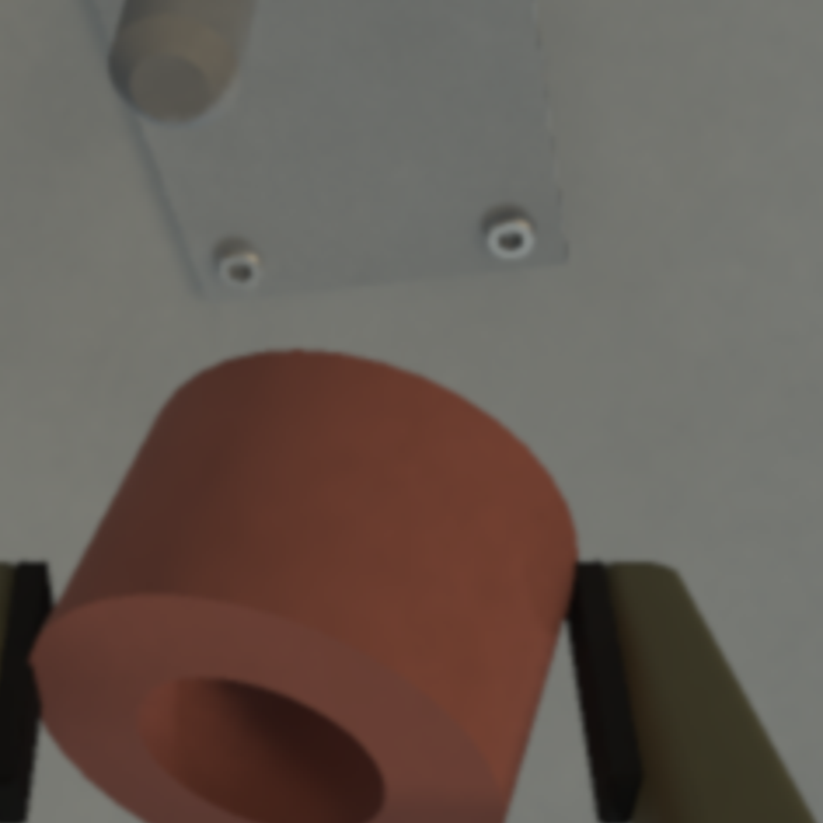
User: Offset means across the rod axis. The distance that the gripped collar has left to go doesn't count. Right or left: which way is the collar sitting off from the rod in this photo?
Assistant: right
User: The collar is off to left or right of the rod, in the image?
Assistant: Right
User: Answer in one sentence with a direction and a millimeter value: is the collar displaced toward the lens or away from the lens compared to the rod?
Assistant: It is displaced 7.1 mm away from the lens.
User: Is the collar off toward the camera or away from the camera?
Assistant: away from the camera
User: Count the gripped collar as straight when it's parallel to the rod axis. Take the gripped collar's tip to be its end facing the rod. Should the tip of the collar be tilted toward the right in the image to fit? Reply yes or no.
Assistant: no
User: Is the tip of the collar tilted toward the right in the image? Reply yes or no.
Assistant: yes
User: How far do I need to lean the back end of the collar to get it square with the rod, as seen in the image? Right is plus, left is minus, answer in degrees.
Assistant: 13°
